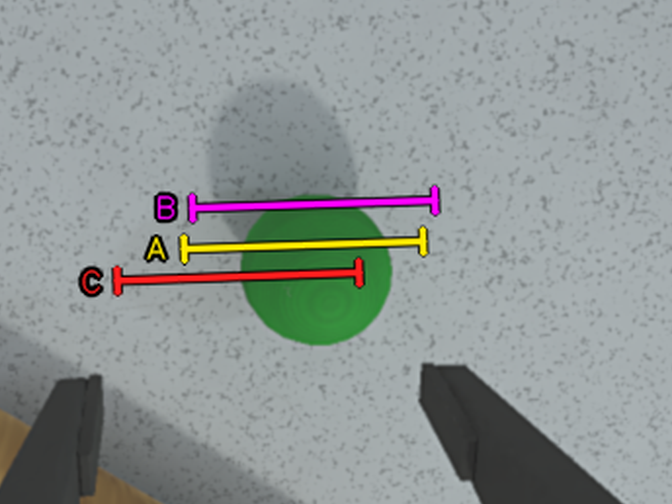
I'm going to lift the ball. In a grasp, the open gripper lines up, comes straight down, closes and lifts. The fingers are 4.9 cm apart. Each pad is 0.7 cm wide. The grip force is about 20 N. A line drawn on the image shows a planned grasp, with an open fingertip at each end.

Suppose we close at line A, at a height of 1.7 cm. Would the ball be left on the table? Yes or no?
No
